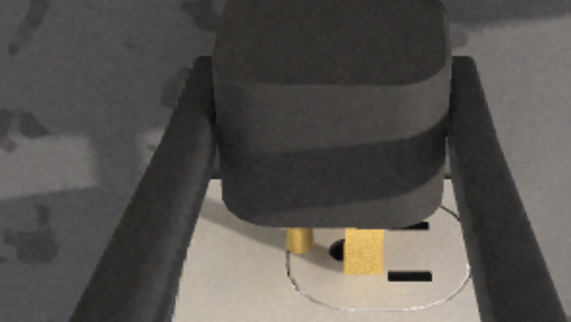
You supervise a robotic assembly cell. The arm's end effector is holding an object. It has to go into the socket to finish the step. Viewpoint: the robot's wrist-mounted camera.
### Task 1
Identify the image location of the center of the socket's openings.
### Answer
(379, 250)
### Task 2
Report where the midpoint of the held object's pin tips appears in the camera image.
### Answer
(334, 247)
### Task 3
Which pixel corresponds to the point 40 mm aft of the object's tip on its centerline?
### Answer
(333, 50)
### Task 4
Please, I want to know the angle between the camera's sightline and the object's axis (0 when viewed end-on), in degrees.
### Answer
48°
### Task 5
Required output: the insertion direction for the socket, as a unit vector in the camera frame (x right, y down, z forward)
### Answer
[0.00, 0.83, 0.56]
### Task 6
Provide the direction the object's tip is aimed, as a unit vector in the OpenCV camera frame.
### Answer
[-0.02, 0.83, 0.56]
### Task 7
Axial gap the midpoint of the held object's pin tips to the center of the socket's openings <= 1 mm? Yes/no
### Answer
yes
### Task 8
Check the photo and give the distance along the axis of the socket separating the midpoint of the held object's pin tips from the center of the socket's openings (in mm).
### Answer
0.3 mm
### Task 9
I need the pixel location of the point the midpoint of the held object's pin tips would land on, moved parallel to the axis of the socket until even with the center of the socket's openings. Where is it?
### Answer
(334, 248)
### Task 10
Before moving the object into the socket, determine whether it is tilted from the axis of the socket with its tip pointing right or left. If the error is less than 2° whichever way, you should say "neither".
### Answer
neither
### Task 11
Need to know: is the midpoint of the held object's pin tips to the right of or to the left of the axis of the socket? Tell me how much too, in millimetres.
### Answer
left, 7.8 mm
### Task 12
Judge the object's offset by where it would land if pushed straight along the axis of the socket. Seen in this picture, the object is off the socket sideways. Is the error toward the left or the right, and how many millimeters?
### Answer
Toward the left, 7.8 mm
